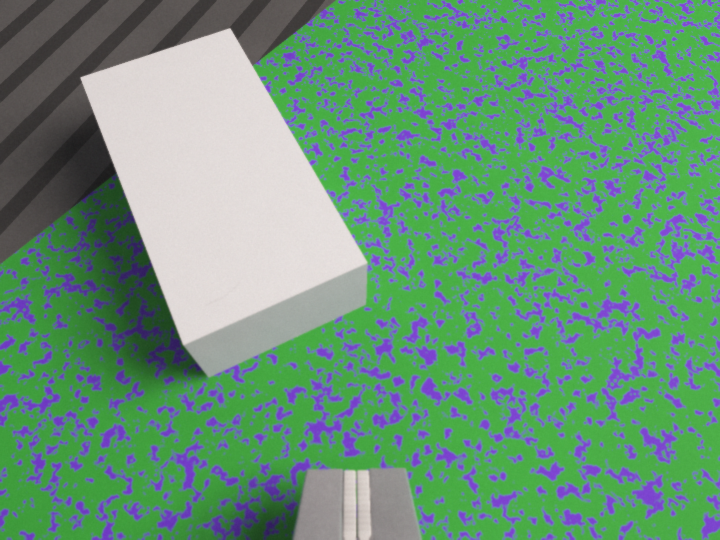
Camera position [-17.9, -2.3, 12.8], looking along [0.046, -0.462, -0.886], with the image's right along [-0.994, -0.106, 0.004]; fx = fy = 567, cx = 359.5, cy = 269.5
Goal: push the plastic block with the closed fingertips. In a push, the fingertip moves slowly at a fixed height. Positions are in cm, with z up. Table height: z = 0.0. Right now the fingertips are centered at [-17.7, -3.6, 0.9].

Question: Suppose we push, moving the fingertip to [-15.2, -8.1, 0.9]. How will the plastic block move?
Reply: It slides along with almost no turn.
